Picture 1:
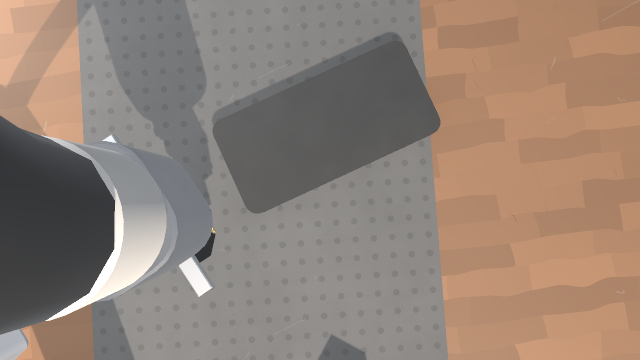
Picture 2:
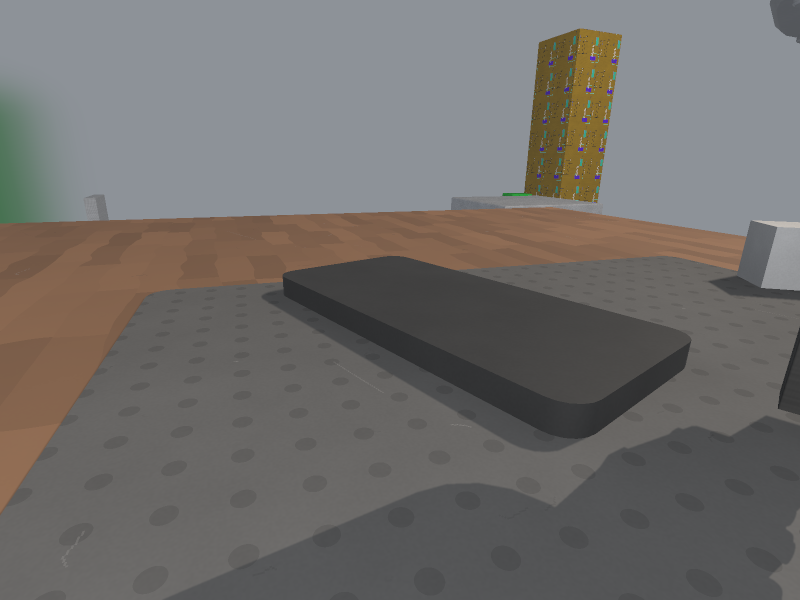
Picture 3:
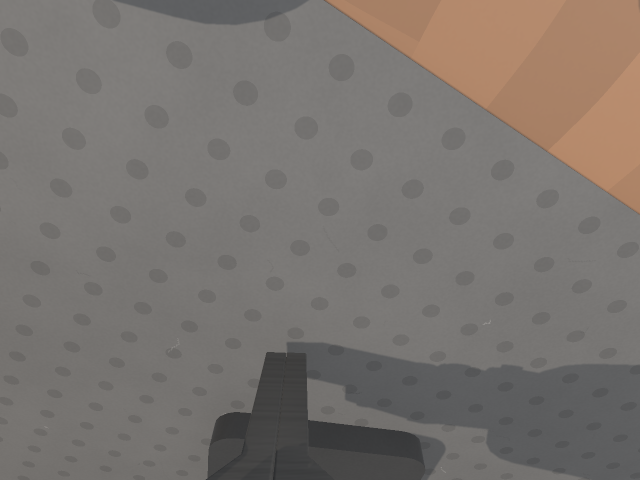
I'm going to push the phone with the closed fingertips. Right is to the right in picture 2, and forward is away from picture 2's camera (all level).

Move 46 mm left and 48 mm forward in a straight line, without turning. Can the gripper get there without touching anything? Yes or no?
No
